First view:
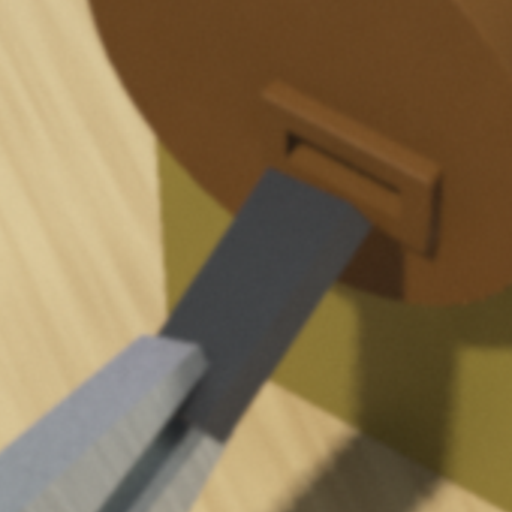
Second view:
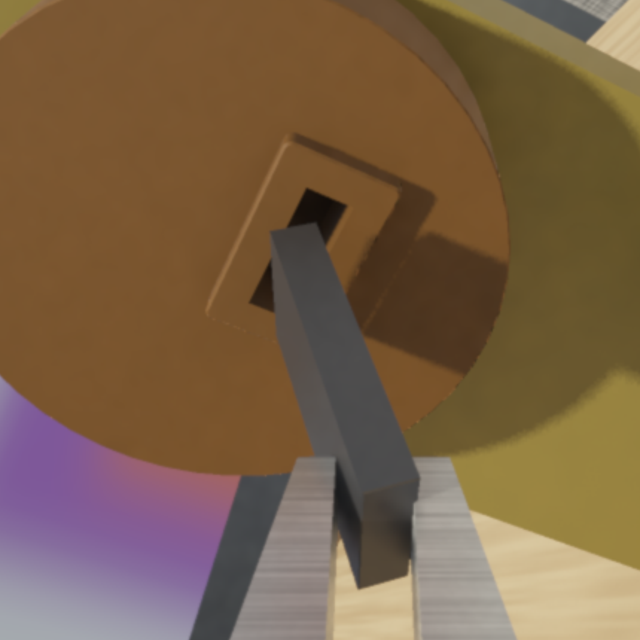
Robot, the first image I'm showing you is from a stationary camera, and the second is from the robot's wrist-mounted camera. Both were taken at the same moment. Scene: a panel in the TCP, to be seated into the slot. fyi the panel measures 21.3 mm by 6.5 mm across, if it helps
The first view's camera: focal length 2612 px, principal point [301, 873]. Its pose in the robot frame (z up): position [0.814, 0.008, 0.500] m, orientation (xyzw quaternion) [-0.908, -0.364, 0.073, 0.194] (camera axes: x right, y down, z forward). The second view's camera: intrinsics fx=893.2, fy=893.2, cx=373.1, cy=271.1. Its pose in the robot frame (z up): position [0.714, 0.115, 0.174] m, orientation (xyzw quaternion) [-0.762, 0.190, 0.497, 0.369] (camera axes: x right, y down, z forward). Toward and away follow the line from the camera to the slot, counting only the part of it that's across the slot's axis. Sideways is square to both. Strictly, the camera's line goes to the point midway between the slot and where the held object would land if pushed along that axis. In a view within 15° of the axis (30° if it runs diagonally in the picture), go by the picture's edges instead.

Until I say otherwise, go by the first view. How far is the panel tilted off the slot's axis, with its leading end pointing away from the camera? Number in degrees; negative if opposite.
-21
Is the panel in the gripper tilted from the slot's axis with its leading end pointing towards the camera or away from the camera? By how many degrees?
21° towards
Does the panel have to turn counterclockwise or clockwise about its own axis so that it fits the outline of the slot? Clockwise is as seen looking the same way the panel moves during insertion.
Clockwise
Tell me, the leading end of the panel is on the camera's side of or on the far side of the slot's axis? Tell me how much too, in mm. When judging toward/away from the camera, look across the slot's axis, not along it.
0 mm
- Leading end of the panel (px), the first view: [320, 195]
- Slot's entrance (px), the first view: [343, 174]
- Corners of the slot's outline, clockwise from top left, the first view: [286, 129], [401, 190], [399, 220], [286, 159]
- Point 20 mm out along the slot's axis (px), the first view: [275, 257]
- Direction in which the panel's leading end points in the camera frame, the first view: [0.56, -0.83, -0.02]
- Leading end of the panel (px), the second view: [294, 281]
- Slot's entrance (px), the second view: [299, 256]
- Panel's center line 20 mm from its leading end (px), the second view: [331, 384]
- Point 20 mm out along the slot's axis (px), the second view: [288, 334]
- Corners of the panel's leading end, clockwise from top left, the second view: [269, 230], [315, 221], [317, 326], [276, 334]
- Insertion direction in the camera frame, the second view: [0.00, -0.53, 0.85]
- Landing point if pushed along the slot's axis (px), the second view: [297, 261]
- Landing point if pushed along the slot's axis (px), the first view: [338, 172]
